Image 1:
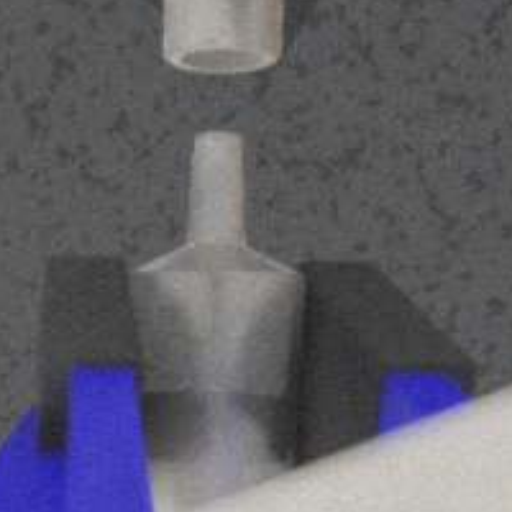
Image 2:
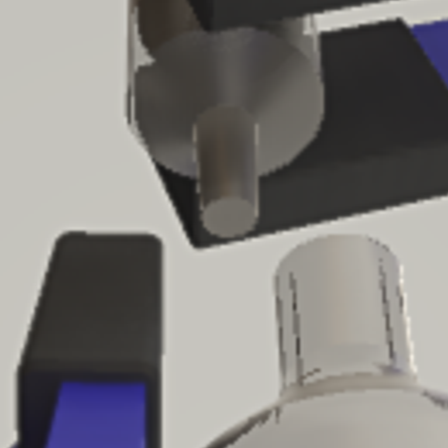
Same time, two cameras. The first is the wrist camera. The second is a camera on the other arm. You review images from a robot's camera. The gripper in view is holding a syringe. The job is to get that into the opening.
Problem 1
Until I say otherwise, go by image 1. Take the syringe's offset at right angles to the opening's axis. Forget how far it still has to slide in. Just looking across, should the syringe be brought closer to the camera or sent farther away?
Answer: closer

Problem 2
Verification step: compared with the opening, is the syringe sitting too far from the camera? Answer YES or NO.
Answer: YES

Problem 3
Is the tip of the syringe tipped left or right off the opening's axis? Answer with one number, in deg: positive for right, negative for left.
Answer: 0

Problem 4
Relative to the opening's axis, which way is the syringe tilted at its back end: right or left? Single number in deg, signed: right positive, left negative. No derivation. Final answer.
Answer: 0
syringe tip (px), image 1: (219, 136)
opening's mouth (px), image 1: (221, 60)
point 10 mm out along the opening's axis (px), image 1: (218, 173)
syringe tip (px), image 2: (229, 217)
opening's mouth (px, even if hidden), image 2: (337, 274)
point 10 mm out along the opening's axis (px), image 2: (328, 189)
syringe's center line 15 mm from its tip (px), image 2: (224, 97)
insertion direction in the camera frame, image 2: [0.03, 0.81, -0.58]
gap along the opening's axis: 5.1 mm
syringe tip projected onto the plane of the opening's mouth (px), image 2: (231, 263)
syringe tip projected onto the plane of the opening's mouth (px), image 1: (220, 82)
